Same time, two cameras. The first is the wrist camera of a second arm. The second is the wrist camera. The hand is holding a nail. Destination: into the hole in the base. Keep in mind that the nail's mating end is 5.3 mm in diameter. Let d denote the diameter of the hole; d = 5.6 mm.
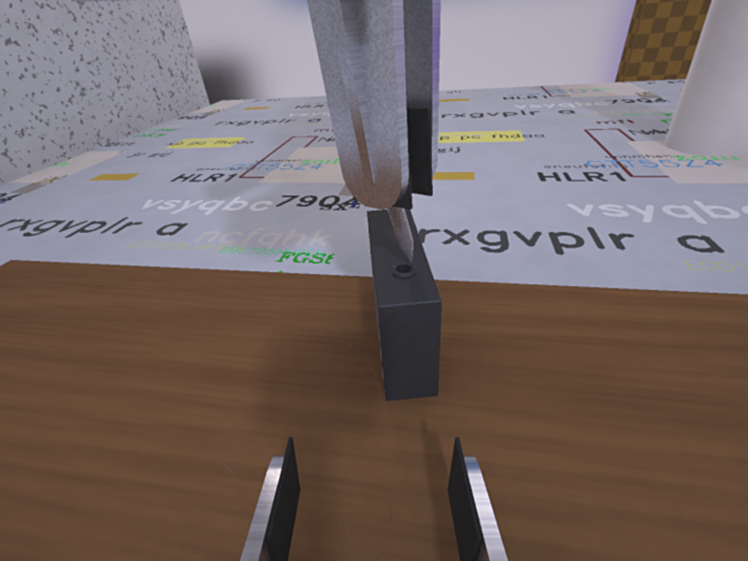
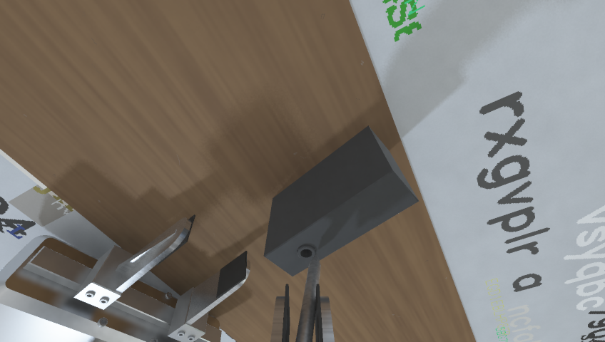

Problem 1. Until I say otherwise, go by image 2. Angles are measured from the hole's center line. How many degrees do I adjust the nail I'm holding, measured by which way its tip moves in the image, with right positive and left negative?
-7°

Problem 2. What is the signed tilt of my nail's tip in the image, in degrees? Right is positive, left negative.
7°

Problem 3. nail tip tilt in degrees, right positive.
7

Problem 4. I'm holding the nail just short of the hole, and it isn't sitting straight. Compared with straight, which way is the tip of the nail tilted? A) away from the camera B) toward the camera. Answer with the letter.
A

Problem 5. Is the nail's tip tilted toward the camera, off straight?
No.

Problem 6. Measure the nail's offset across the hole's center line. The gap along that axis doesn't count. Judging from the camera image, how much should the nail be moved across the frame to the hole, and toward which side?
4.8 mm toward the left

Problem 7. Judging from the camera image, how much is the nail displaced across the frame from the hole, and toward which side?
4.8 mm toward the right
